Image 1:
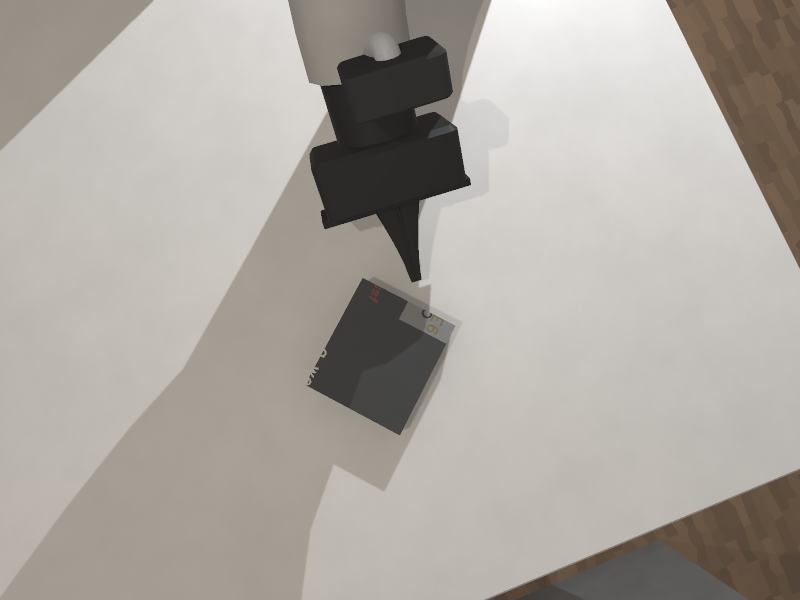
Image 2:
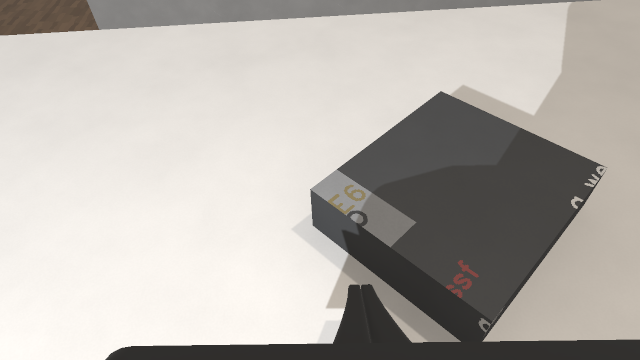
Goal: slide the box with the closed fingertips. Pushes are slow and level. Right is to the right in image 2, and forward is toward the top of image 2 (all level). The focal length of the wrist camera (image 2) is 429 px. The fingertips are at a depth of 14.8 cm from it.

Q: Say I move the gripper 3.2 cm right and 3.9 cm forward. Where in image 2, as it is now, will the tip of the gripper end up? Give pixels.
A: [433, 217]

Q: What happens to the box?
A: It slides along with almost no turn.
